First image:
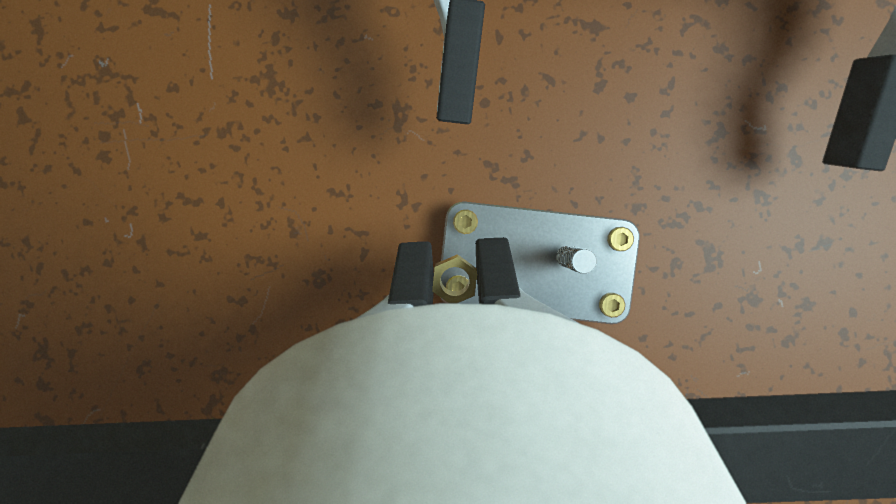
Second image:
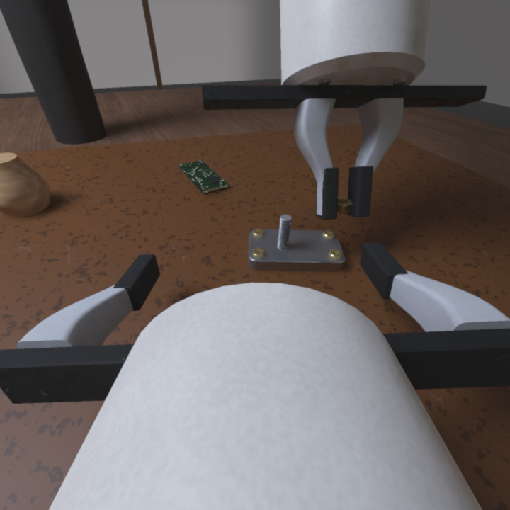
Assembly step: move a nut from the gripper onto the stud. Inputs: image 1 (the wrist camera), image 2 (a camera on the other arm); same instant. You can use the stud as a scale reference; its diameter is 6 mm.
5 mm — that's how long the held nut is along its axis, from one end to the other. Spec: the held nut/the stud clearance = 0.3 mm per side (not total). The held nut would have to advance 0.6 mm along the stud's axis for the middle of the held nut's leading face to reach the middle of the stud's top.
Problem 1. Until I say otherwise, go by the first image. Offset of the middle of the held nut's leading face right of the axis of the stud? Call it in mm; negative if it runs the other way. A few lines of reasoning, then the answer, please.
Leading end at (454, 277), stud at (584, 261)
Gap along the axis ≈ 0.6 mm
Pushed straight on, it lands at (454, 277)
Its miss has a component of 129.4 px left
Scale that way ≈ 4.3 px/mm
Offset = 129.4 / 4.3 = 30.1 mm
Final answer: -30.1
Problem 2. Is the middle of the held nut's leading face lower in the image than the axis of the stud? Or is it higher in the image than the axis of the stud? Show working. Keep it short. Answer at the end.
Leading end at (454, 277), stud at (584, 261)
Gap along the axis ≈ 0.6 mm
Pushed straight on, it lands at (454, 277)
Its miss has a component of 16.2 px down in the image
Scale that way ≈ 4.27 px/mm
Offset = 16.2 / 4.27 = 3.8 mm
Final answer: Lower
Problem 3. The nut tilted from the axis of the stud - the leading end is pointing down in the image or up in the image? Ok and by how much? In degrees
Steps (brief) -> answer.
Leading end at (454, 277)
10 mm back along its center line: (454, 285)
If it were straight, that would be at (454, 282)
The difference has a component of 3.9 px down in the image
At about 4.66 px/mm, that's 3.9 / 4.66 = 0.8 mm
Its tail end leans asin(0.8 / 10) = 5° that way, so its leading end points up in the image
Final answer: 5° up
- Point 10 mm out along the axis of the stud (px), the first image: (595, 264)
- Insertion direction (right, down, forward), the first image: [0.03, -0.05, 1.00]
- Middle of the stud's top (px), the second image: (286, 217)
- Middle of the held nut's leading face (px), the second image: (340, 210)
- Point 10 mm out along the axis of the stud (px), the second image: (288, 200)
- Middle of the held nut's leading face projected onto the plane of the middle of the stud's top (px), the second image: (339, 211)
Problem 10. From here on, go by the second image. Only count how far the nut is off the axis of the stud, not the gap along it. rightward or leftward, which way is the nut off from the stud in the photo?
rightward
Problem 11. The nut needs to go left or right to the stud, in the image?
Left
